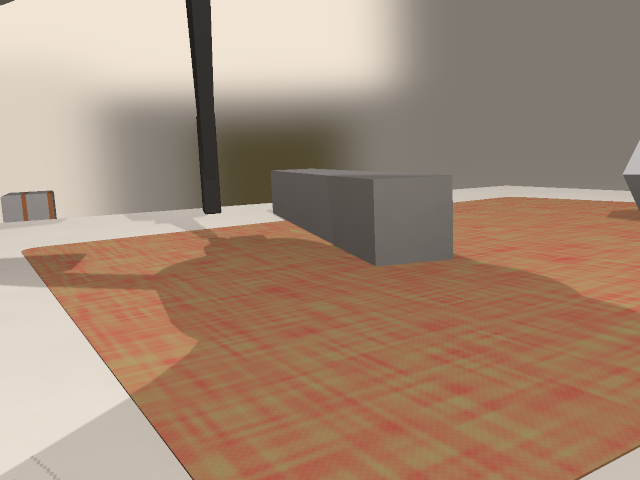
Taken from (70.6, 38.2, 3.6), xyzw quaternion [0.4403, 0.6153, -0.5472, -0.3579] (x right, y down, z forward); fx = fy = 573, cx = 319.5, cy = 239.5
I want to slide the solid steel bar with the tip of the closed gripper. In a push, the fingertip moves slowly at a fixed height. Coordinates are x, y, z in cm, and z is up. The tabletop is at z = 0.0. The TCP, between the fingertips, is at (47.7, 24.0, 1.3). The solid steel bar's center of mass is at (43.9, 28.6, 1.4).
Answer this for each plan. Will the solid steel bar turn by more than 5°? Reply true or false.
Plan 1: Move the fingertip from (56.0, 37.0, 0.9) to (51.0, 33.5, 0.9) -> false
